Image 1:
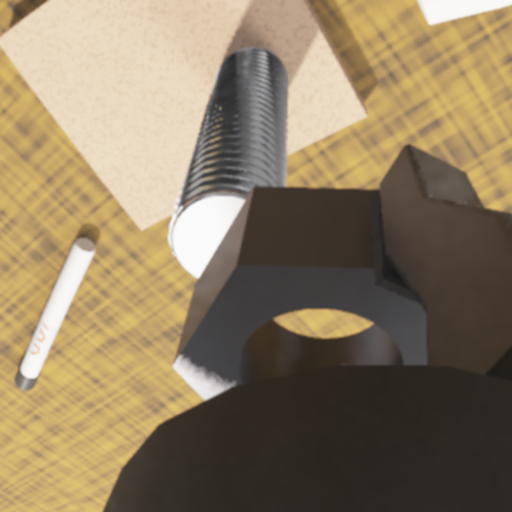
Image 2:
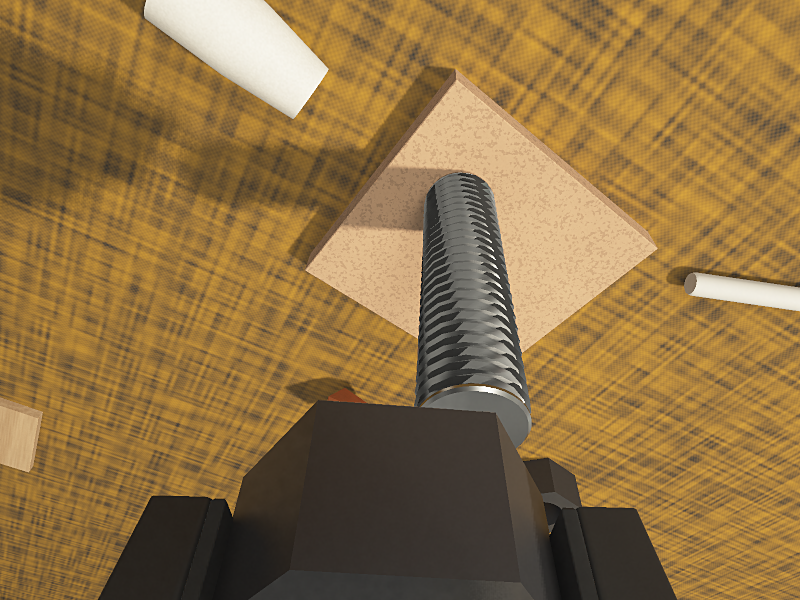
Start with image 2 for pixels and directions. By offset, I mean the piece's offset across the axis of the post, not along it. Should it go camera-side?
No.

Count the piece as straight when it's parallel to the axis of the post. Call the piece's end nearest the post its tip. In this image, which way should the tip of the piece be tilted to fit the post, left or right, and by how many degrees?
Right, 2 degrees

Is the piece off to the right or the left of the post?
It's off to the left.

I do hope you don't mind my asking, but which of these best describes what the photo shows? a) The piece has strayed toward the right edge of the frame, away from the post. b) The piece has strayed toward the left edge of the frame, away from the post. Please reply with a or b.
b

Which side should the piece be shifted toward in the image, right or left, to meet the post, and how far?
Right, 13.2 mm

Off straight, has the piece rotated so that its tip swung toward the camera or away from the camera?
Toward the camera
